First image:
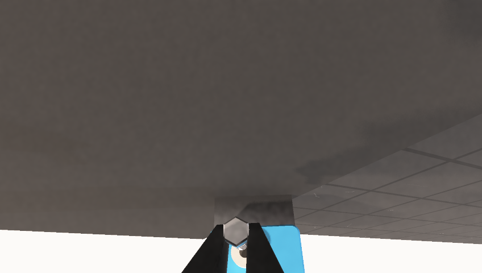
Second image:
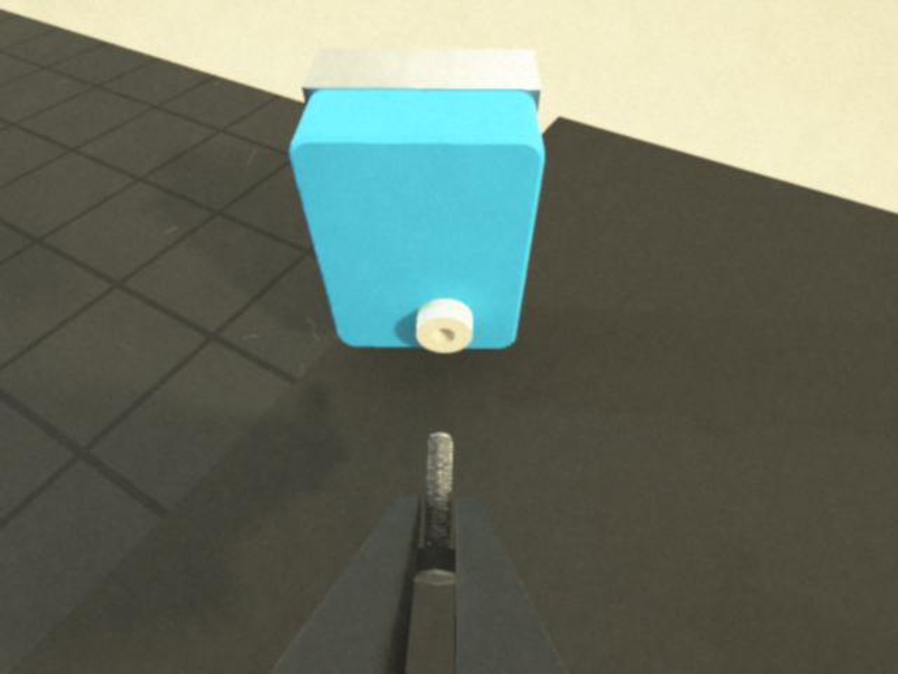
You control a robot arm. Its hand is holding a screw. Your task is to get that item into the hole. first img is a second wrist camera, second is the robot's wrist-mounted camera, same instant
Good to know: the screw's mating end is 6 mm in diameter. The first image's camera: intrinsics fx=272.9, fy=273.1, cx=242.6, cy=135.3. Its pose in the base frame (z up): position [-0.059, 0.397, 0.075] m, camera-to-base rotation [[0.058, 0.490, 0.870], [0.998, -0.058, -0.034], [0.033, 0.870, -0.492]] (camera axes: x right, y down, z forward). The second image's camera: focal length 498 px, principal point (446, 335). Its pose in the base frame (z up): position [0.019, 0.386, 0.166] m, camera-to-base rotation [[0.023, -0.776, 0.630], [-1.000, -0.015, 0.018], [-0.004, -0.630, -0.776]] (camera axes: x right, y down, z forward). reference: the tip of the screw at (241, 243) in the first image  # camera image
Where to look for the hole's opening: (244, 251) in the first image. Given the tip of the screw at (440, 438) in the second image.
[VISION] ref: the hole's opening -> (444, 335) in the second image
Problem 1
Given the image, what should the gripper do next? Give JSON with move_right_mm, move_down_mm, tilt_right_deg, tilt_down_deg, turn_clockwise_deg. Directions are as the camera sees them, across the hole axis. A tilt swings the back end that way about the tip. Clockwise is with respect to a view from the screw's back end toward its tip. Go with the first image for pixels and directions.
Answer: {"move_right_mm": 0.0, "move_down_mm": -0.2, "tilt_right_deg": 0, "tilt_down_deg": 0, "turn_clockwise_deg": 0}
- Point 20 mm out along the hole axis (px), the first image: (242, 246)
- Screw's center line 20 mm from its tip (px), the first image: (238, 236)
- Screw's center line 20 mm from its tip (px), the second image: (437, 521)
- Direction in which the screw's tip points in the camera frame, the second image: [0.02, -0.78, 0.63]
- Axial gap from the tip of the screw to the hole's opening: 32.7 mm
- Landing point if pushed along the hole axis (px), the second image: (444, 335)
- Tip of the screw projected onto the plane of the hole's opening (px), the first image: (244, 252)
